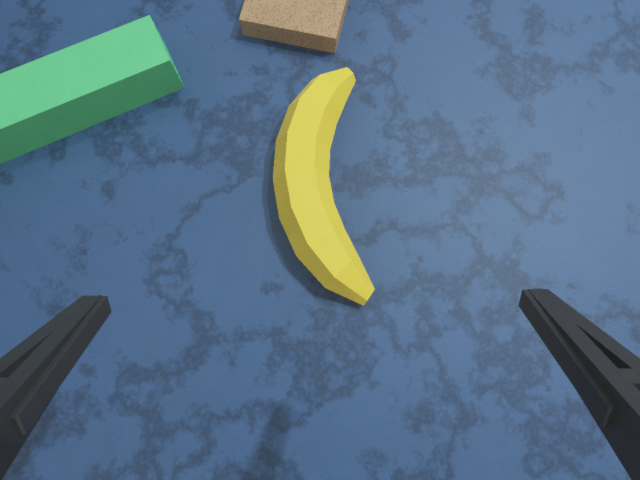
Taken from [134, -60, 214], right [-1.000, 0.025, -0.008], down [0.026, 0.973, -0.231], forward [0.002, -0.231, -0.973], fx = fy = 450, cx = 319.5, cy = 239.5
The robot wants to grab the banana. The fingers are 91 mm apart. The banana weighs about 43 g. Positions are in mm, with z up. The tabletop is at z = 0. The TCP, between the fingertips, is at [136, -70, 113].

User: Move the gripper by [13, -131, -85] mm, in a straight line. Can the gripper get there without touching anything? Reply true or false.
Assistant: true
